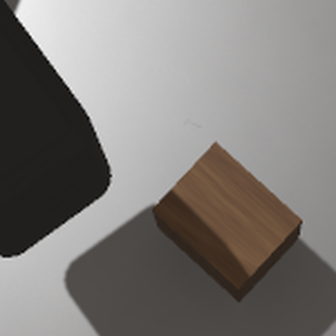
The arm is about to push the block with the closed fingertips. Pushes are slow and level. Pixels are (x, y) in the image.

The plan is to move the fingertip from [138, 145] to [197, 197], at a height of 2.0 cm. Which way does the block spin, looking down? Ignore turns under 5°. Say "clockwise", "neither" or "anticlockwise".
neither
